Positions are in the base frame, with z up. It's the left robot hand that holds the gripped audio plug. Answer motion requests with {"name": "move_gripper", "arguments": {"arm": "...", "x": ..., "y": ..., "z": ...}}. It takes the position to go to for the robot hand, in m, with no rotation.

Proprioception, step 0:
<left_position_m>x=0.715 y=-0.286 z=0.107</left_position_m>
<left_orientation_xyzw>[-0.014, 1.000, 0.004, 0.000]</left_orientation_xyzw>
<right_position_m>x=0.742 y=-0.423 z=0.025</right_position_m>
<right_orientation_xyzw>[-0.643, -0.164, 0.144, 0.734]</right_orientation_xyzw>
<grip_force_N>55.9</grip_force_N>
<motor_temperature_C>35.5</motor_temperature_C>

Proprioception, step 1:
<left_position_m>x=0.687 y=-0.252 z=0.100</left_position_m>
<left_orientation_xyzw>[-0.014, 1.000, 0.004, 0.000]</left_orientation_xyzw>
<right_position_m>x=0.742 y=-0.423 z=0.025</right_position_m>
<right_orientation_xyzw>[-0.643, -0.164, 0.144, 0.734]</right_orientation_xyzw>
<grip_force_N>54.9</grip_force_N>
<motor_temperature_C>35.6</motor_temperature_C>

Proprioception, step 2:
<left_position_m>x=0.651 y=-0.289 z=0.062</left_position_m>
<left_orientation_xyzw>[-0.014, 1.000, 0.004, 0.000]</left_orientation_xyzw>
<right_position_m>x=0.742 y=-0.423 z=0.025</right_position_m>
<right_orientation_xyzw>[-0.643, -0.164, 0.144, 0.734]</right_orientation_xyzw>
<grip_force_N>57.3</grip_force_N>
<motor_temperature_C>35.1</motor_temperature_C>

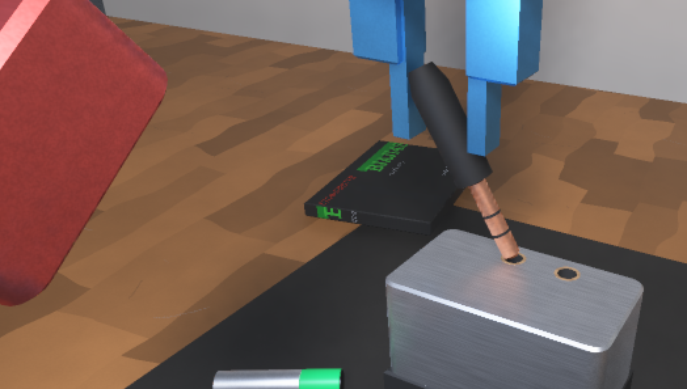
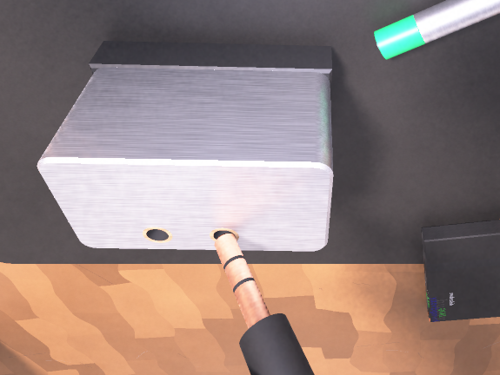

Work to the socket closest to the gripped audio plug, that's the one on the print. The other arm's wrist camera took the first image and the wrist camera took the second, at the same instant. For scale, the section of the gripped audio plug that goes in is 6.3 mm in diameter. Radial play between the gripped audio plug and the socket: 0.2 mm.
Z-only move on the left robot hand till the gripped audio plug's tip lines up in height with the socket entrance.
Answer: {"name": "move_gripper", "arguments": {"arm": "left", "x": 0.651, "y": -0.289, "z": 0.061}}

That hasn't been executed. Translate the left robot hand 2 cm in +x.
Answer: {"name": "move_gripper", "arguments": {"arm": "left", "x": 0.671, "y": -0.289, "z": 0.062}}
